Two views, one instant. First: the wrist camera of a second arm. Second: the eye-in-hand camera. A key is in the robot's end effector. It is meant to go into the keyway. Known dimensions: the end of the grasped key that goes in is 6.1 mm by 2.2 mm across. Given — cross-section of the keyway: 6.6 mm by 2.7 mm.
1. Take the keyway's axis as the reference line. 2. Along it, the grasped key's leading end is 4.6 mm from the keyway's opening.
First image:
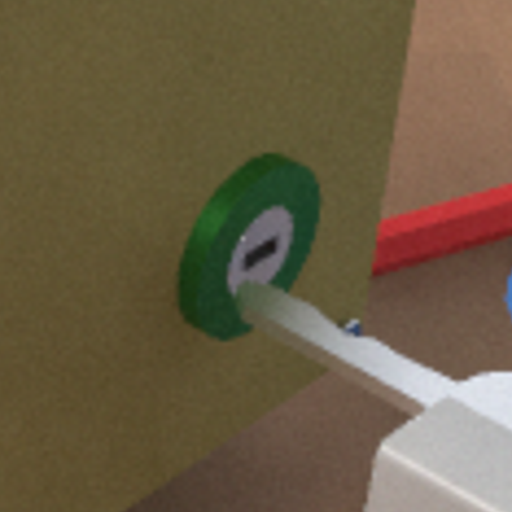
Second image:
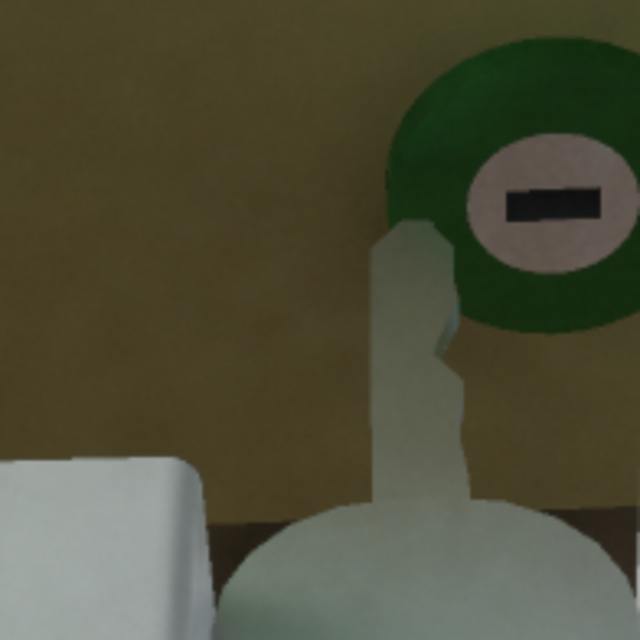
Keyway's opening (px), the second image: (553, 204)
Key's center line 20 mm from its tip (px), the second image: (420, 426)
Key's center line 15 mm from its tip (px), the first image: (344, 348)
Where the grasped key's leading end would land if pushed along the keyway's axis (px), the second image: (413, 194)
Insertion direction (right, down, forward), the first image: [-0.72, -0.41, 0.56]
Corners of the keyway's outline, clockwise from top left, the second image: (505, 190), (600, 186), (600, 218), (506, 222)
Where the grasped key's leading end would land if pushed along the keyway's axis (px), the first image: (209, 274)
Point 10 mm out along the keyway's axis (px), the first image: (327, 288)
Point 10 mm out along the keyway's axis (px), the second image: (561, 293)
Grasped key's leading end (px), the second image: (414, 233)
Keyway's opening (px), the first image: (260, 253)

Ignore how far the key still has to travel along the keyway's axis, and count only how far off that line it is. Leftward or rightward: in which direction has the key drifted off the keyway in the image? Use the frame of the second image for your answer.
Leftward
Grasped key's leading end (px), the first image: (240, 291)

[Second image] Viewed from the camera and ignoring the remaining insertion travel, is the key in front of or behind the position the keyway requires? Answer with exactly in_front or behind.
in_front

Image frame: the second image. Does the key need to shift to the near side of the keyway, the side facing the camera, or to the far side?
far
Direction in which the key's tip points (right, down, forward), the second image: [-0.01, -0.68, 0.74]

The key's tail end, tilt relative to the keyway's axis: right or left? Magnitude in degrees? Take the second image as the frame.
0°
